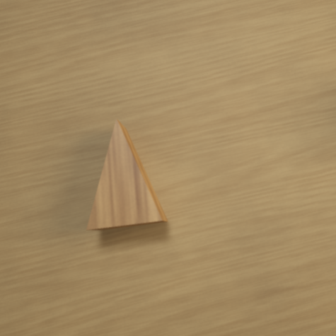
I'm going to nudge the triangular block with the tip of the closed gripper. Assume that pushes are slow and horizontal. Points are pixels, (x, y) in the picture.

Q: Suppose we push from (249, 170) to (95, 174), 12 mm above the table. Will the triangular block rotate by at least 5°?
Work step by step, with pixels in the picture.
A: In the picture, it goes mostly left.
The center of mass is at (126, 190).
The push's line passes above the center of mass.
Pushing left, above the center of mass, turns it counterclockwise.
Answer: Yes
